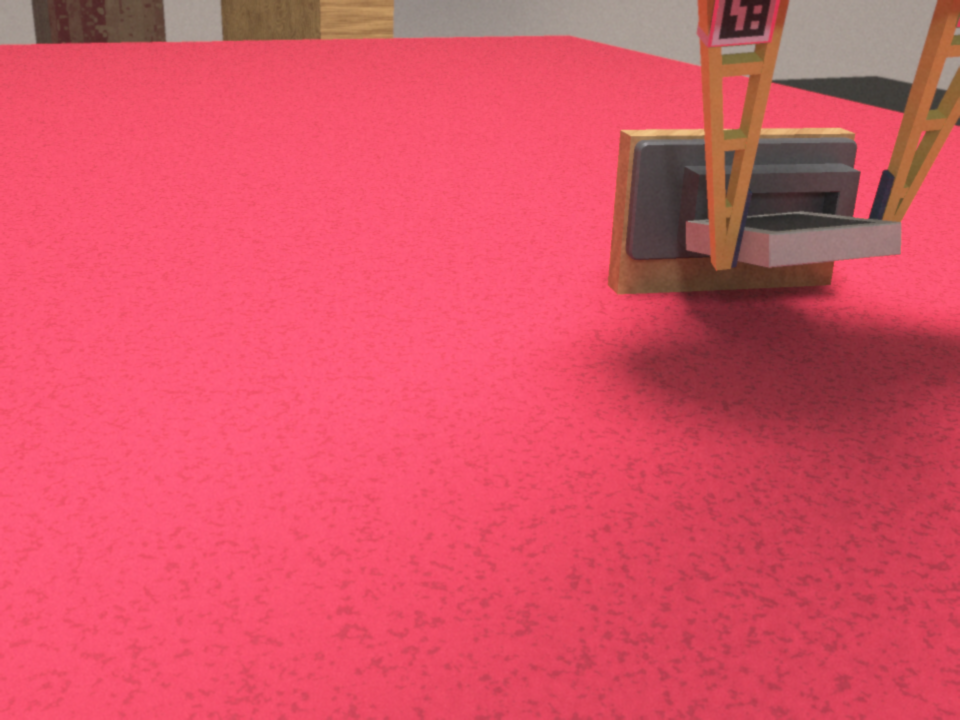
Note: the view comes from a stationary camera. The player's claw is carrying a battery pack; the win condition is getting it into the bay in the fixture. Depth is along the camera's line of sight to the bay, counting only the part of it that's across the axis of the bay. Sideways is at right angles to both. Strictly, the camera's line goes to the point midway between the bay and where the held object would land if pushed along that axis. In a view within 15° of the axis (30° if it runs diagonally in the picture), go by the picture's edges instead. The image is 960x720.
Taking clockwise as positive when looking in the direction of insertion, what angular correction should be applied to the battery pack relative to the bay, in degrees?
3°
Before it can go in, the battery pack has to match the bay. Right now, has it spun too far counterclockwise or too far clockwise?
counterclockwise
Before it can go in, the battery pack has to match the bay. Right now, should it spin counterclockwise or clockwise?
clockwise
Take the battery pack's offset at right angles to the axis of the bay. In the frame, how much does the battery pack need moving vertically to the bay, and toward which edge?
10.6 mm, toward the top edge
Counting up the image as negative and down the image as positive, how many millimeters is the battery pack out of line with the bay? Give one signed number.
+10.6 mm
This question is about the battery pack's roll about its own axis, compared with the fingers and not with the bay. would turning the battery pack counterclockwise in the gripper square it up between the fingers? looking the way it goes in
yes
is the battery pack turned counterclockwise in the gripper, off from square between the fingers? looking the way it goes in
no
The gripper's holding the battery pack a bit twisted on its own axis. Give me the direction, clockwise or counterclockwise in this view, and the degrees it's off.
Clockwise, 2°
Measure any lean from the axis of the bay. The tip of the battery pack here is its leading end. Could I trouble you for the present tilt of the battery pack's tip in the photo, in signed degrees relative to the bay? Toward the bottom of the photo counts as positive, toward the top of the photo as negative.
+11°
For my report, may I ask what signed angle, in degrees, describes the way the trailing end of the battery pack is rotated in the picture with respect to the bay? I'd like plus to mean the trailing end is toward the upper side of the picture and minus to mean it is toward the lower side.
+11°
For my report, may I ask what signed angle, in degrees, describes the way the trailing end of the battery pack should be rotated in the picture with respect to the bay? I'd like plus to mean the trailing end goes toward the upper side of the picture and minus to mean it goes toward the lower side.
-11°
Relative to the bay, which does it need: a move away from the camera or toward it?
away
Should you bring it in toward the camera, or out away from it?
Out away from it
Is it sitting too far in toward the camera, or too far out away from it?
Too far in toward the camera
